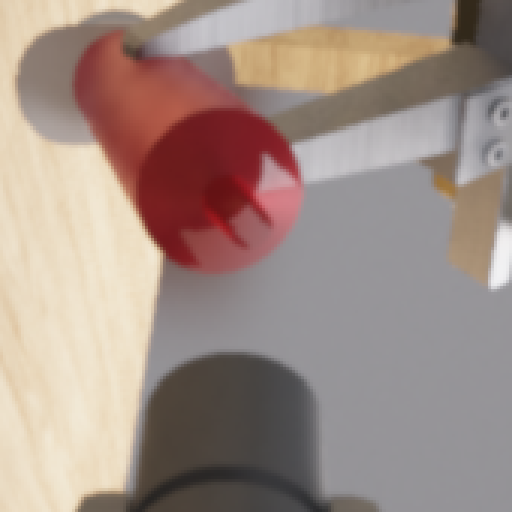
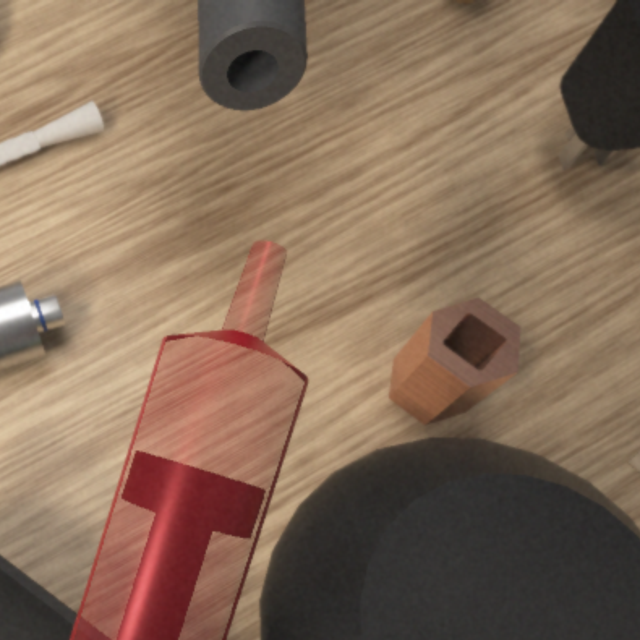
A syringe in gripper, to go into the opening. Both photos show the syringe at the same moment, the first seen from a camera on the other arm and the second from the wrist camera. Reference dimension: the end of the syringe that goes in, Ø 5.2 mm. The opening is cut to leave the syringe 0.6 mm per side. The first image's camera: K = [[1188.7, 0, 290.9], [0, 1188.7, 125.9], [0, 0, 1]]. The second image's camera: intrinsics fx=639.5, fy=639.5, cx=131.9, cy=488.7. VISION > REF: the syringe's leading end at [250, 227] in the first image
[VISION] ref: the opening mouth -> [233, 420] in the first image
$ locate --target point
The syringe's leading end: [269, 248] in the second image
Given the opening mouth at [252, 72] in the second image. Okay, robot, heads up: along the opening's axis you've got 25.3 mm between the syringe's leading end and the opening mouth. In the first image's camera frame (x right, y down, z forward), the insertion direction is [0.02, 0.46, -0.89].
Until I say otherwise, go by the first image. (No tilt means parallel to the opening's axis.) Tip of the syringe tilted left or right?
Right
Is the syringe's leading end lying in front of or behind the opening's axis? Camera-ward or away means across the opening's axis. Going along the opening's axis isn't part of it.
In front
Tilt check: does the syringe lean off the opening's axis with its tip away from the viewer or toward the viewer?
Toward
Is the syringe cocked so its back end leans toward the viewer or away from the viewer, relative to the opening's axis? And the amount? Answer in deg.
Away, 17 degrees
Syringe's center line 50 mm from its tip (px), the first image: [165, 126]
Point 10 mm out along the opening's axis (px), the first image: [236, 337]
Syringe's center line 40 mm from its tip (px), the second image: [168, 569]
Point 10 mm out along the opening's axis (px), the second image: [254, 140]
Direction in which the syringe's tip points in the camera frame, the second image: [0.30, -0.95, -0.04]
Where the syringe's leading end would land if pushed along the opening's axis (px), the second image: [263, 65]
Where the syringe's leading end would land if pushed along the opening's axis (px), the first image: [246, 408]
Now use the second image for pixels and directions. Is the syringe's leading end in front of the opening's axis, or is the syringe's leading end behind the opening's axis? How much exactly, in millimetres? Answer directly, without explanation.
In front, 1 mm
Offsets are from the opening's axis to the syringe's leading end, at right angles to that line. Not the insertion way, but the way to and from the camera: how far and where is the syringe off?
1 mm too close to the camera
